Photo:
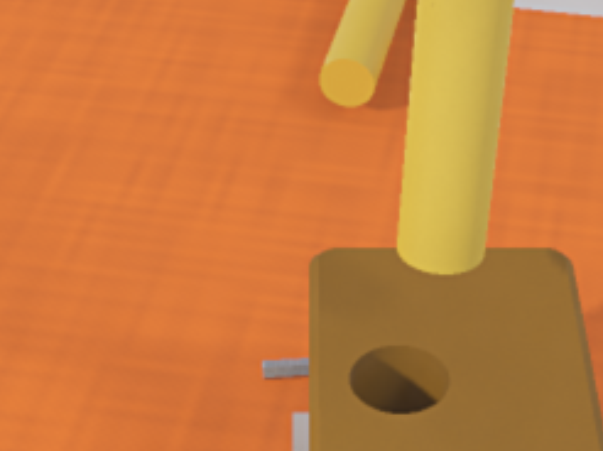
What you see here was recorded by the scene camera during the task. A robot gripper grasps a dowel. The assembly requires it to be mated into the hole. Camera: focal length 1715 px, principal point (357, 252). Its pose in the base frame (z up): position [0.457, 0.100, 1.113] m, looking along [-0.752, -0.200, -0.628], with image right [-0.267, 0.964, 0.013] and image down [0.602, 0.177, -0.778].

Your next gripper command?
Tilt the dowel's upper end 2 deg to the left and 5 deg toward the viewer, pivoting on its lower end. Shift the dowel 0.0054 m to the left and 0.0096 m toward the viewer. Then guide it straight in.
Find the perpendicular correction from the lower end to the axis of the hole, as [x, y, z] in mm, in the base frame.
[10.5, -3.3, 0.0]
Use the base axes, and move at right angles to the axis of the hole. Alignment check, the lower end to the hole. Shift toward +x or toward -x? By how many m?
0.0105 m +x
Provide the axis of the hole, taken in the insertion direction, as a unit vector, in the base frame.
[0.00, 0.00, -1.00]
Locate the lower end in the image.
(440, 249)
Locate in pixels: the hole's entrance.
(399, 378)
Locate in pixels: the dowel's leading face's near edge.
(439, 274)
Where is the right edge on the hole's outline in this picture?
(449, 381)
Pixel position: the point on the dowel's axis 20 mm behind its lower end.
(452, 136)
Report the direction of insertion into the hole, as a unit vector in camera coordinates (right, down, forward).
[-0.01, 0.78, 0.63]
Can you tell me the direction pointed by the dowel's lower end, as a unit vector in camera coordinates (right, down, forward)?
[-0.06, 0.83, 0.56]
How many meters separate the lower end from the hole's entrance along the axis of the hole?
0.0187 m
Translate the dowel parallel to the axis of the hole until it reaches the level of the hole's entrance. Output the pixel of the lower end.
(435, 339)
